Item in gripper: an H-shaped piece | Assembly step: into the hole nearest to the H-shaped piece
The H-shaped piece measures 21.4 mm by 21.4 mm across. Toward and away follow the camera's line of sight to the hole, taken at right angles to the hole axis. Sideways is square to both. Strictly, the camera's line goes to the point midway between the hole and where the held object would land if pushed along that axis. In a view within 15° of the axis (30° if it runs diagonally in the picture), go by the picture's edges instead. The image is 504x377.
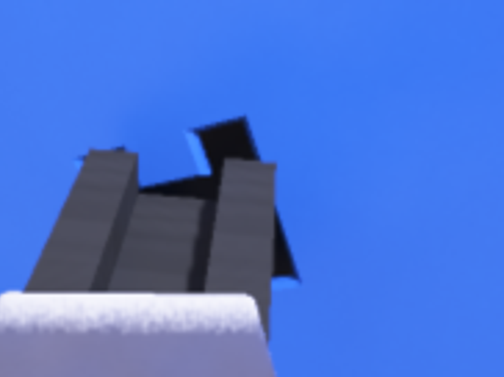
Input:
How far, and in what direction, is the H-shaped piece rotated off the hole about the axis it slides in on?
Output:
23 degrees clockwise
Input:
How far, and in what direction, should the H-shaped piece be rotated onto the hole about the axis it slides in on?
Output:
23 degrees counterclockwise
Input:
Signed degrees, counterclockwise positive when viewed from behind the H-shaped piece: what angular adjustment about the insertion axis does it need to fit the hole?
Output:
+23
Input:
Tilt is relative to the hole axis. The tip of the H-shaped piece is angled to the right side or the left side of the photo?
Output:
It is angled to the left side.
